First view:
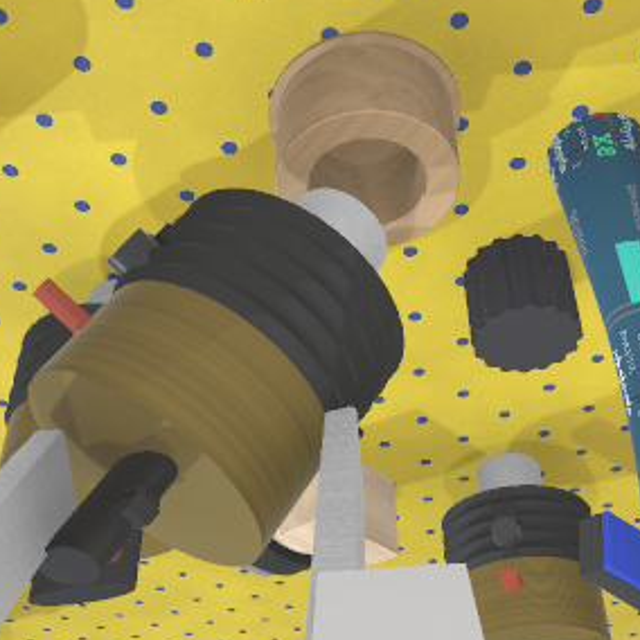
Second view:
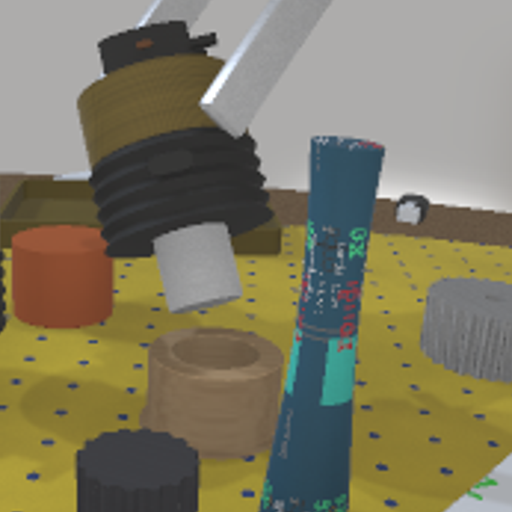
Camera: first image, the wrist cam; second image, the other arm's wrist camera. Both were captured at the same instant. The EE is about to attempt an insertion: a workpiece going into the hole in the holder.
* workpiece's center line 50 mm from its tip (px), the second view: (165, 134)

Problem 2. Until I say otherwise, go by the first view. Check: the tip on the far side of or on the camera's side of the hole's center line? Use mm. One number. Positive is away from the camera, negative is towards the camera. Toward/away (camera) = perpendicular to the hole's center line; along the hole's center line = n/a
+0.3
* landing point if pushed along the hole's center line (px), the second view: (204, 344)

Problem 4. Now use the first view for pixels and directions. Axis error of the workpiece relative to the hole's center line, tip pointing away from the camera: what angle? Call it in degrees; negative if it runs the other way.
+3

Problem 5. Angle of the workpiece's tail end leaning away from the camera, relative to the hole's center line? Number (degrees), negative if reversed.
-3
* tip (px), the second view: (206, 304)
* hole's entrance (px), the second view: (216, 351)
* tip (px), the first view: (342, 230)
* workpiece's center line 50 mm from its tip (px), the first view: (193, 411)

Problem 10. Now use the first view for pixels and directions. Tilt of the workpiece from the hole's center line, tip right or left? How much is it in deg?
right, 31 degrees
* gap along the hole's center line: 11.9 mm
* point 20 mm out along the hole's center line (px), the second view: (221, 282)
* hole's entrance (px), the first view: (367, 186)
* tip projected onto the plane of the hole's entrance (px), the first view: (341, 188)
